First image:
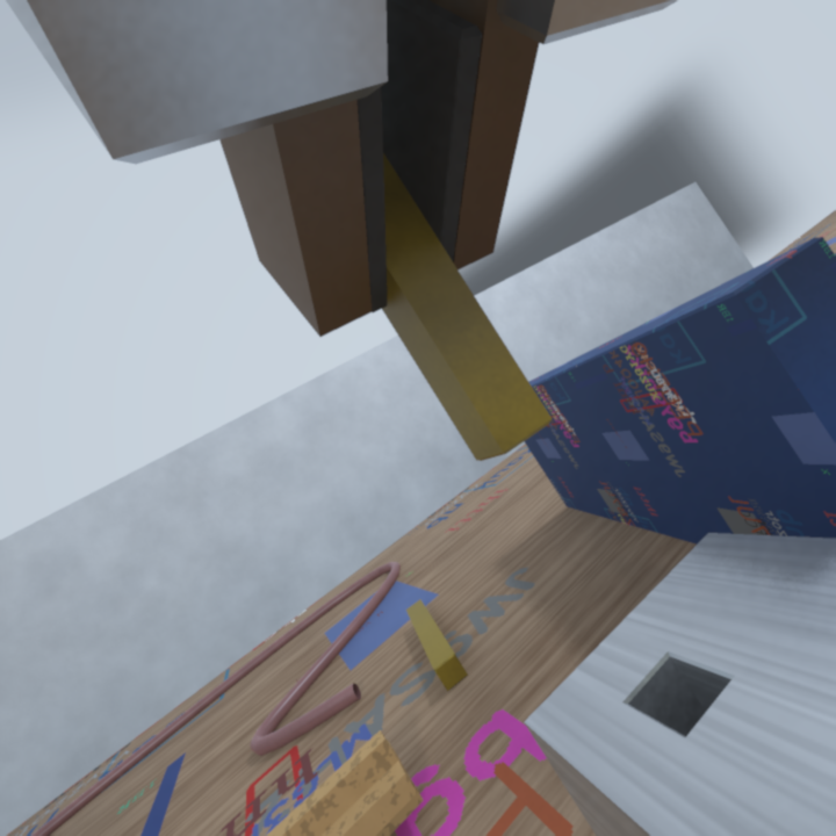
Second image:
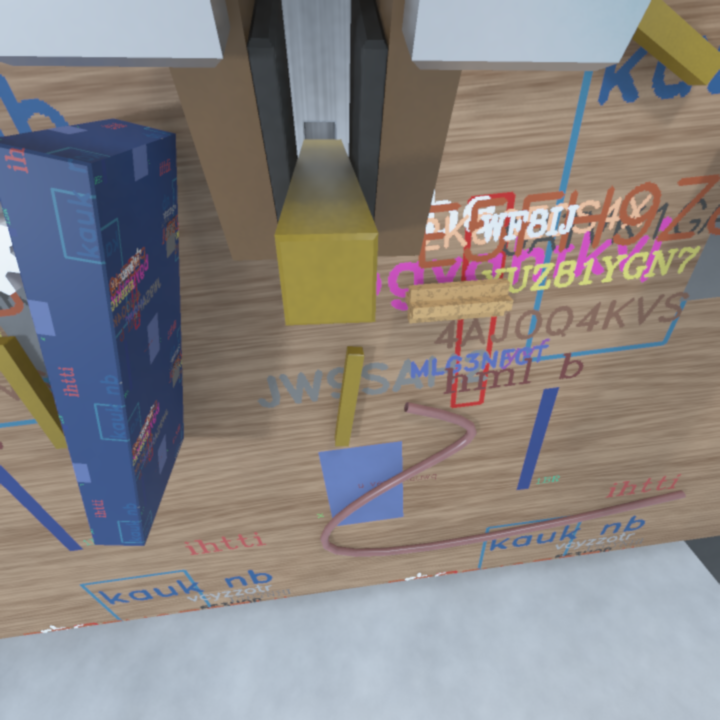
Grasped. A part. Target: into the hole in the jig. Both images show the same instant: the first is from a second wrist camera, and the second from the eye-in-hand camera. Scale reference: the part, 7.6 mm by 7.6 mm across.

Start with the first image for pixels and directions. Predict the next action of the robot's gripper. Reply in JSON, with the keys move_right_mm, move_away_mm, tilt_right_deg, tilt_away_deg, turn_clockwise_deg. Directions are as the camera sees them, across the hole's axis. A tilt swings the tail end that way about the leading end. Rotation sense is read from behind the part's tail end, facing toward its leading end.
{"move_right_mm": 0.1, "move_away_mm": -0.1, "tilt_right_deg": -1, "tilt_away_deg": 0, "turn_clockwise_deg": 0}

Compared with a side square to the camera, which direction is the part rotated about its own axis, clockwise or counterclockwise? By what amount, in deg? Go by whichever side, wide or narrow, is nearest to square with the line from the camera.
counterclockwise, 28.2 degrees
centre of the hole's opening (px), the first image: x=675, y=689
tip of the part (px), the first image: x=514, y=442
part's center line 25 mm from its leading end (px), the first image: x=404, y=269
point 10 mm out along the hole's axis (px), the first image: x=628, y=617
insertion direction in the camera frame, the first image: [0.54, 0.84, -0.03]
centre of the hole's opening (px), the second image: x=320, y=140
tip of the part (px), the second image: x=323, y=159
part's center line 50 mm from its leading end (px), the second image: x=326, y=235
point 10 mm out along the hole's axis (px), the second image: x=321, y=144
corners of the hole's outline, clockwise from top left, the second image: x=303, y=122, x=335, y=121, x=336, y=157, x=306, y=157
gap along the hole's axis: 34.7 mm
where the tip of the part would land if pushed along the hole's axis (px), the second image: x=320, y=140
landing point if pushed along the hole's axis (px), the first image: x=674, y=689

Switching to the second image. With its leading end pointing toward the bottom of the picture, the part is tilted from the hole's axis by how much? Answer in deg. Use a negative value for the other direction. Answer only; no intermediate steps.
0.0
